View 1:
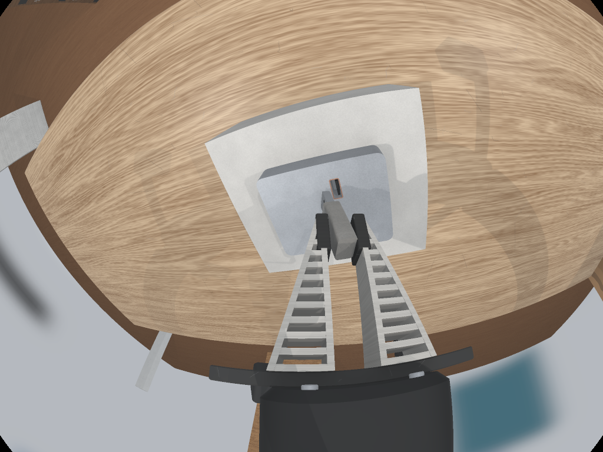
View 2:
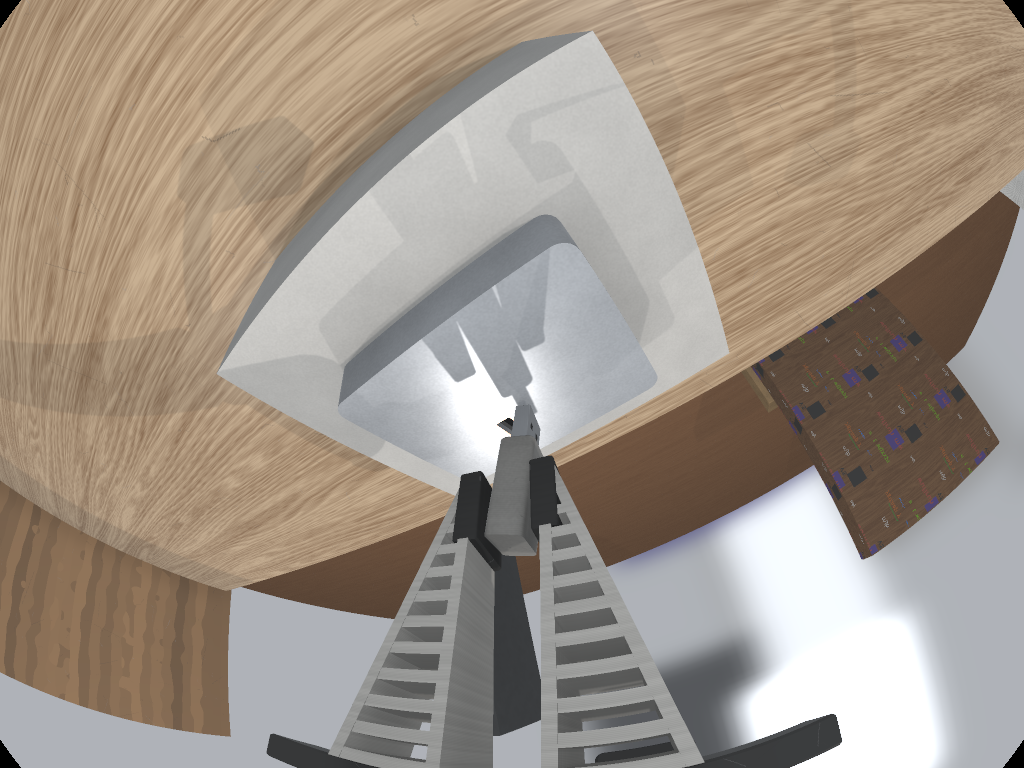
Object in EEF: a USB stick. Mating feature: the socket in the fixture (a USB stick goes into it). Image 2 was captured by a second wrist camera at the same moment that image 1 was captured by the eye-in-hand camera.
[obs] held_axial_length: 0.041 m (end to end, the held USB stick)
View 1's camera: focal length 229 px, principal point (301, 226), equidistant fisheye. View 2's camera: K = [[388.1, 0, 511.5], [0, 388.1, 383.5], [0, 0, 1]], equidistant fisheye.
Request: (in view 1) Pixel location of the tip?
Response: (324, 199)
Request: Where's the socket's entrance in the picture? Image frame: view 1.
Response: (336, 188)
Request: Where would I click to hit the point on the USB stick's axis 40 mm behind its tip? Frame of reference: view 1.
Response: (345, 248)
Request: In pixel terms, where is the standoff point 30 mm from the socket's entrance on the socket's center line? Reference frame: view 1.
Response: (337, 217)
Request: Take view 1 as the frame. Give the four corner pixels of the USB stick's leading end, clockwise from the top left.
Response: (322, 191), (329, 190), (327, 206), (320, 207)
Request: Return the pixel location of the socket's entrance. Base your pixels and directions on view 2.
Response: (513, 428)
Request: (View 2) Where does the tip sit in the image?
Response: (528, 417)
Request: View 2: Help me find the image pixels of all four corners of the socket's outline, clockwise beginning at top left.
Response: (495, 424), (508, 417), (530, 432), (518, 439)
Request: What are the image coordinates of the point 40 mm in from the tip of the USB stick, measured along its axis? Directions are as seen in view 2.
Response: (511, 544)
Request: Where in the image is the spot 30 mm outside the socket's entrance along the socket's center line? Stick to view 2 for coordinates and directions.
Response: (533, 514)
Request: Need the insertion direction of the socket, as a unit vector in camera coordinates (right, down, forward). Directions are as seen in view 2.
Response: [-0.17, -0.73, 0.66]
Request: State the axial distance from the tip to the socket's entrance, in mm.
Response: 2.2 mm
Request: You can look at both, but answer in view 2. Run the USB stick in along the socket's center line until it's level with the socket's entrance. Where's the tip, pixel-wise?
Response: (527, 411)
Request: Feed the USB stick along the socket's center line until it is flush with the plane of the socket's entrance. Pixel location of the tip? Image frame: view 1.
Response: (325, 197)
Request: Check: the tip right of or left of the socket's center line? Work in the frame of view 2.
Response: Right
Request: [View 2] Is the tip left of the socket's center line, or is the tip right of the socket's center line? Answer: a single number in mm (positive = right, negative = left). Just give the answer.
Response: 5.2
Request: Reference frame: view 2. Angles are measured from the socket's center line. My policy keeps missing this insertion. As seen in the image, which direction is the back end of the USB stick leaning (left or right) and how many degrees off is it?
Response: Left, 17 degrees
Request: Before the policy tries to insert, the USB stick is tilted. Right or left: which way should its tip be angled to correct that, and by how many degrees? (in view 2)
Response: Left, 17 degrees
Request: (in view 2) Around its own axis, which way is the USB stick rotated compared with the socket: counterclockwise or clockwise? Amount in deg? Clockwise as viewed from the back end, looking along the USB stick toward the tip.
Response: Clockwise, 18°
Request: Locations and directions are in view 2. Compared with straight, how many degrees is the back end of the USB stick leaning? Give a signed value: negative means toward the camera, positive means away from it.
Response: -4°
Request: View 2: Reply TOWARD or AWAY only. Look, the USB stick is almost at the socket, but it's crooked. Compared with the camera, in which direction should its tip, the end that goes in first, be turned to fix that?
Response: TOWARD
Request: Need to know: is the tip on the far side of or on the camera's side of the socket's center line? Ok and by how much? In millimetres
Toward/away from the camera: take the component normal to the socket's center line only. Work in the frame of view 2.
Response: Camera's side, 7.1 mm
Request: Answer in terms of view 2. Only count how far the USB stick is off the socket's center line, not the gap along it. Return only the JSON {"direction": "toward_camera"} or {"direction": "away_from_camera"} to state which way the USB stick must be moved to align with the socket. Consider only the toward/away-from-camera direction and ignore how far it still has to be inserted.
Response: {"direction": "away_from_camera"}
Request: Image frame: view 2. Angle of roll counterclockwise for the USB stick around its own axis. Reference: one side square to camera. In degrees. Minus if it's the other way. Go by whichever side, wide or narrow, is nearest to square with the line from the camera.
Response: 20
